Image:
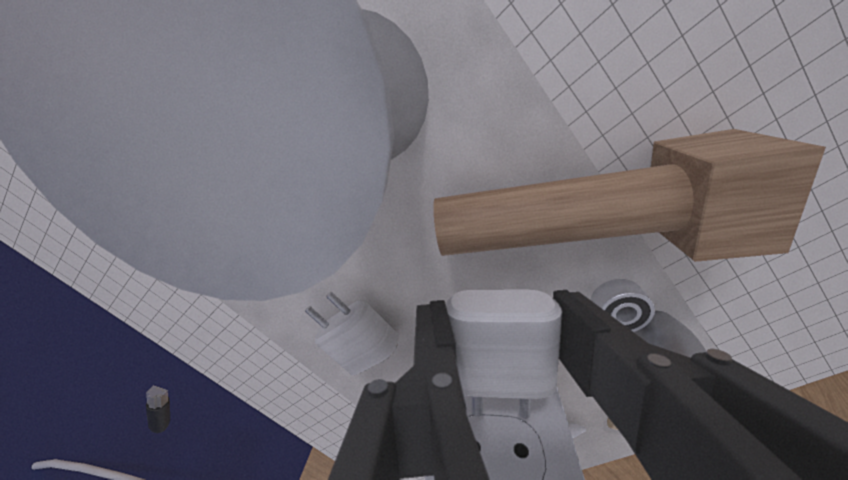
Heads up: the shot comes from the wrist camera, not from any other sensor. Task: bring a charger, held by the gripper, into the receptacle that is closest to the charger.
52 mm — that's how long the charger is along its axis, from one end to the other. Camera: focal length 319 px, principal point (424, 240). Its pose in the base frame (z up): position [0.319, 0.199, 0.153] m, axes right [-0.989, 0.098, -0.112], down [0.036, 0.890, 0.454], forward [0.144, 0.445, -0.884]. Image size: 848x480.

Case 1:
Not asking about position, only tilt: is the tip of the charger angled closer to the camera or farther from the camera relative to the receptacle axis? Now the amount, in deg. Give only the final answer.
10° closer
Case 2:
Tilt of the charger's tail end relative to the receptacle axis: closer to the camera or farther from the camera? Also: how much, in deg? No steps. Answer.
10° farther
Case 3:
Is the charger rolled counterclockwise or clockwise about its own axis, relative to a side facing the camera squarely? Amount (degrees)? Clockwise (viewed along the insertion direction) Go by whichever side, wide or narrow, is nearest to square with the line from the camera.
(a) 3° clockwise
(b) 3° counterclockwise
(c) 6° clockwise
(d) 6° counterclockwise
d
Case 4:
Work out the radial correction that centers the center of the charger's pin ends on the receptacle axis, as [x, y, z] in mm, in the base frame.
[1.6, 0.0, 6.8]
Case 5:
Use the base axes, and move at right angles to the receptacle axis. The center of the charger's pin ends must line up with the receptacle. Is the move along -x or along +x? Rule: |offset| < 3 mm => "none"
none
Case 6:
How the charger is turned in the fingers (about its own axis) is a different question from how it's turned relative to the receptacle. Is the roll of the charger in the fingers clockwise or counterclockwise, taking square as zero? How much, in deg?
10° clockwise
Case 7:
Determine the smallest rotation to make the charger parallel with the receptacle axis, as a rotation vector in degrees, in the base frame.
[-10, 0, -1]
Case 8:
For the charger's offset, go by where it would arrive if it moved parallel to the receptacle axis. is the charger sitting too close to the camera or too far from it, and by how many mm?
too far from the camera, 7 mm
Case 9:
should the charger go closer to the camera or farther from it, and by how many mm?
closer to the camera, 7 mm
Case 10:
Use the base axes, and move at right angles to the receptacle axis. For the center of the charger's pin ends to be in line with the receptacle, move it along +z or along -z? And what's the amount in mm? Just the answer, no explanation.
7 mm +z
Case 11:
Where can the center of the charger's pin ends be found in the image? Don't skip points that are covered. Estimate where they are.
(500, 414)
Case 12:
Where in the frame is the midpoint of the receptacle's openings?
(497, 448)
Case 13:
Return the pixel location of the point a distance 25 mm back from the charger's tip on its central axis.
(500, 362)
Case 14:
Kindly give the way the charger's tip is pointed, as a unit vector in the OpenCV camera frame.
[0.06, 0.96, 0.28]
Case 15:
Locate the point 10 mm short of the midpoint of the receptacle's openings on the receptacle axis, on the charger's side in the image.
(497, 433)
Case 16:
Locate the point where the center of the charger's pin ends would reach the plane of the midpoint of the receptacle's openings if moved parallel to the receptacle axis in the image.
(499, 432)
